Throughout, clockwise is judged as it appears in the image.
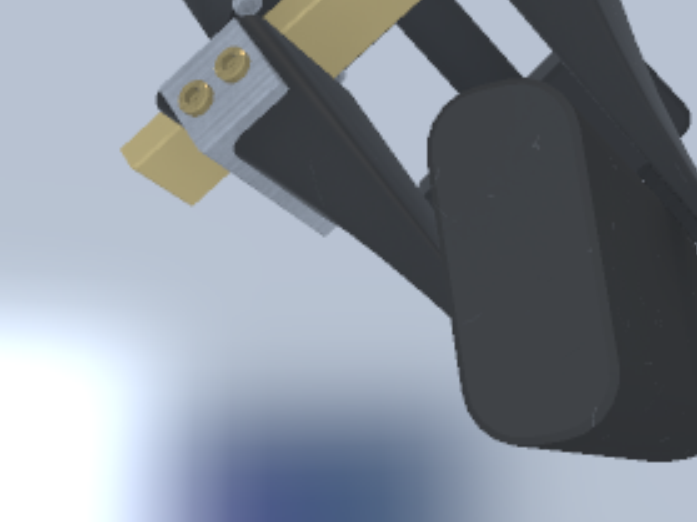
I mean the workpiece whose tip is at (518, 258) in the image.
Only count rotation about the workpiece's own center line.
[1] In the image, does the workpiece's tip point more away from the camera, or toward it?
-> Toward
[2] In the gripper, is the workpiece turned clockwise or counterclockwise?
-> Clockwise
